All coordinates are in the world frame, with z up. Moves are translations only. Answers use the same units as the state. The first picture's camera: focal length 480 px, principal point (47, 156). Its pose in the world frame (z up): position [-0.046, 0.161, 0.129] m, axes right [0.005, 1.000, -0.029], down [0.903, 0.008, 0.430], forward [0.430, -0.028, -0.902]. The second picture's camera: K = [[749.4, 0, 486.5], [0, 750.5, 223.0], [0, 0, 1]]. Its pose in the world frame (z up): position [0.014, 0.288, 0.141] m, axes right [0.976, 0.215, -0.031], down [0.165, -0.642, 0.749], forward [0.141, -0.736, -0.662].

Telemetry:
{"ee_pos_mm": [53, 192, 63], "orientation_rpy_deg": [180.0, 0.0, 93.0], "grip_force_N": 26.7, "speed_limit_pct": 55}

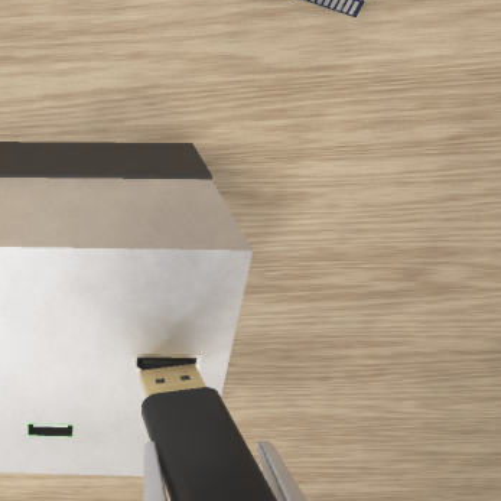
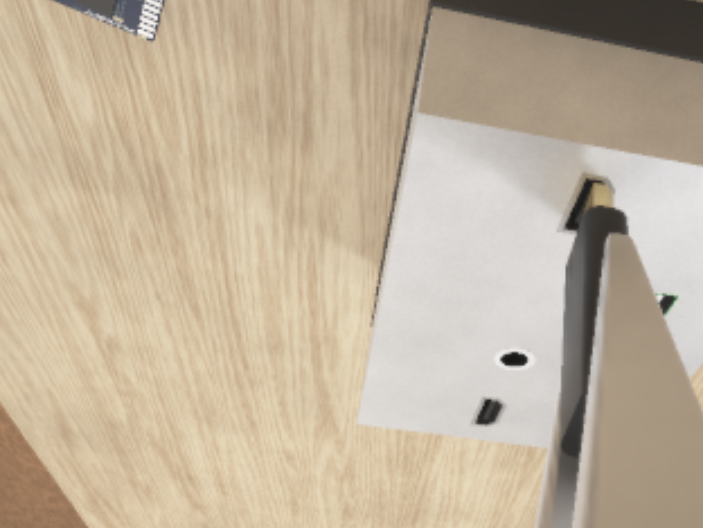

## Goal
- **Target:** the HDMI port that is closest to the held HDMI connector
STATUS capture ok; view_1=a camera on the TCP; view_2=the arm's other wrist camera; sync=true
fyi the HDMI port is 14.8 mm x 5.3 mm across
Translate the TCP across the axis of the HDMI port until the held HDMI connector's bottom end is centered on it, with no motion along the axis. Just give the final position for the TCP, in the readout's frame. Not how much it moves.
[51, 192, 63]
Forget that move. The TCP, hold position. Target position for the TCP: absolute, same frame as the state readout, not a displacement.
[53, 192, 63]
